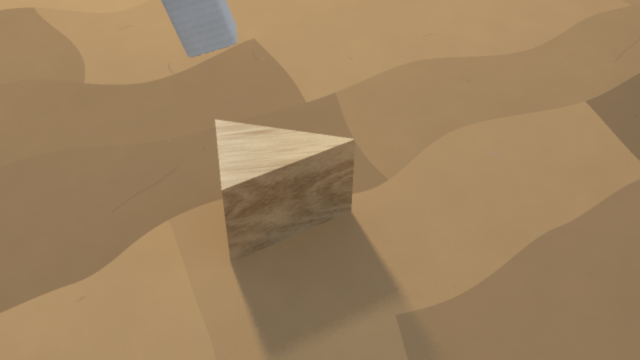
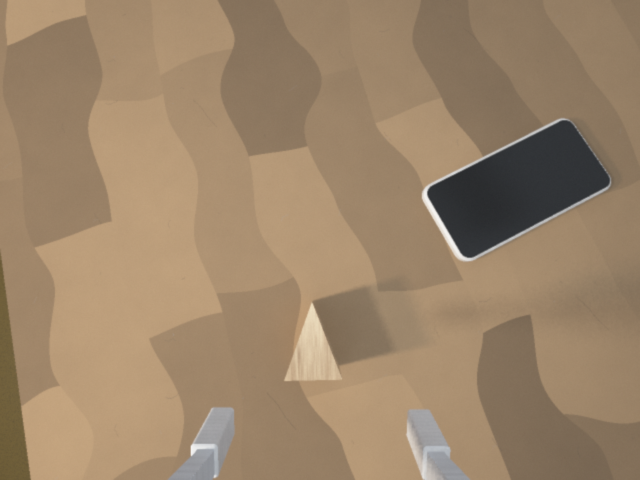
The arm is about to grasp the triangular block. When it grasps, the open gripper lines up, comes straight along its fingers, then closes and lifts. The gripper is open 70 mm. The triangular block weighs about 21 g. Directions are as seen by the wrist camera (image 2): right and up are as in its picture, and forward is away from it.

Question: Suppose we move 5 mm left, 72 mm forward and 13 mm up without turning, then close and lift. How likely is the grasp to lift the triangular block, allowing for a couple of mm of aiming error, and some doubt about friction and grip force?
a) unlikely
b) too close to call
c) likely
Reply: a

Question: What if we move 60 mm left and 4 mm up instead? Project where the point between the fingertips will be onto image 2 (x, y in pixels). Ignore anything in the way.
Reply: [172, 412]

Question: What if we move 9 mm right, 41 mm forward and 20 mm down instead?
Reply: [337, 415]

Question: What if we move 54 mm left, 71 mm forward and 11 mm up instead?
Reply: [235, 339]

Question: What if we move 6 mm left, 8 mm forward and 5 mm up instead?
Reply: [306, 398]

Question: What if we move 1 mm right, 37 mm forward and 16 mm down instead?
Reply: [322, 410]

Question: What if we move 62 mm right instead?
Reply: [473, 422]

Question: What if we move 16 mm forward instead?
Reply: [320, 401]
